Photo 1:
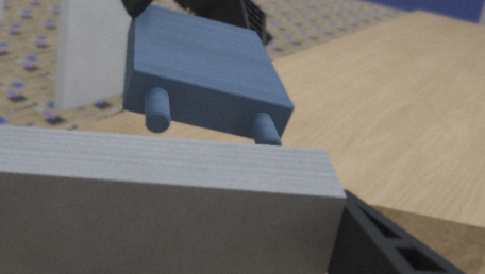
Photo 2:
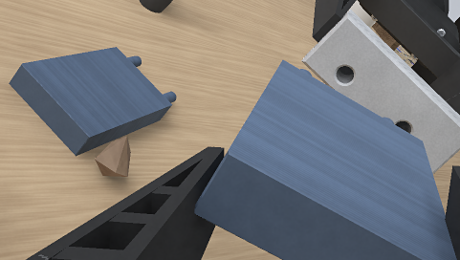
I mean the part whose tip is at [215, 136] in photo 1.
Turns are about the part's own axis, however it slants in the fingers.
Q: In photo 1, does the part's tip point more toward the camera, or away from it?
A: toward
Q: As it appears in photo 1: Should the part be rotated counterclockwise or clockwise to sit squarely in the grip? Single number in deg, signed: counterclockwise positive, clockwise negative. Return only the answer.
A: -26.7
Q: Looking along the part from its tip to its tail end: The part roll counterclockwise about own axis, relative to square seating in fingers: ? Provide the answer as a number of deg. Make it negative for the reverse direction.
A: 26.7
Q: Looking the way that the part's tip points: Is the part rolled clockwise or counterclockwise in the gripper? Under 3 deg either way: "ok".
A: clockwise
